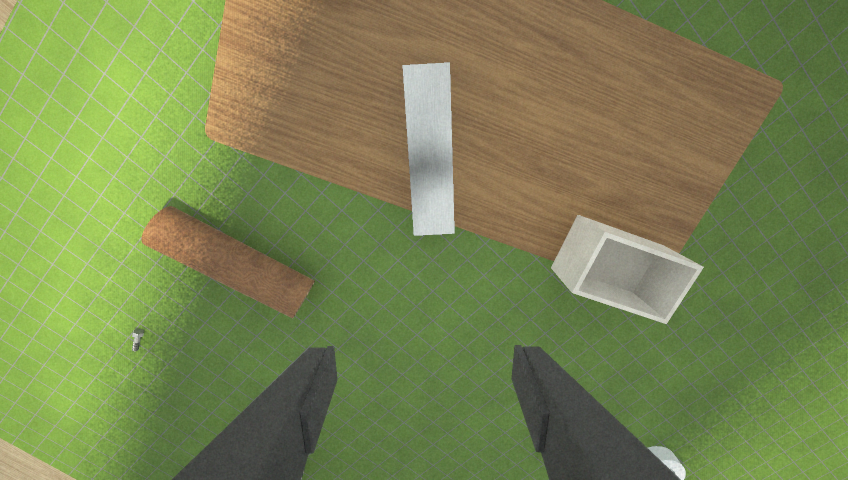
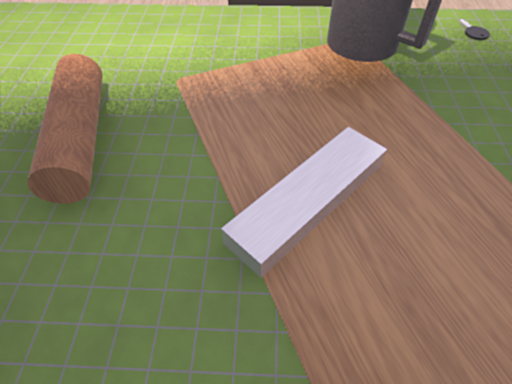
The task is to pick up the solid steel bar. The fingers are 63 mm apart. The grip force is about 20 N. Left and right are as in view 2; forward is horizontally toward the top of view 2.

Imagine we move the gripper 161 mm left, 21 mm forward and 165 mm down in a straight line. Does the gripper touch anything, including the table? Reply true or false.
false
